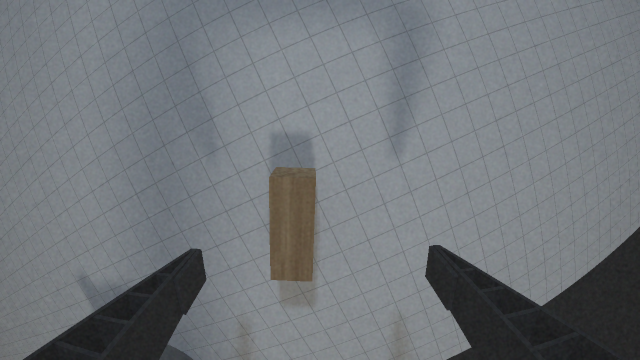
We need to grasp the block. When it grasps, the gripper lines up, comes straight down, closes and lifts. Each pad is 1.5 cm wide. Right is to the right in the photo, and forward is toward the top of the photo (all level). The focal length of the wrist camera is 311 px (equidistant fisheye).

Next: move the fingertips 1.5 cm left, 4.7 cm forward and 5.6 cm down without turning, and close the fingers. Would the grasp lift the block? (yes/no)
no

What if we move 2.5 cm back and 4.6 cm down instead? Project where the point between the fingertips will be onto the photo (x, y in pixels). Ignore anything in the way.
(315, 267)

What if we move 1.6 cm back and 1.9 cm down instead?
(315, 276)
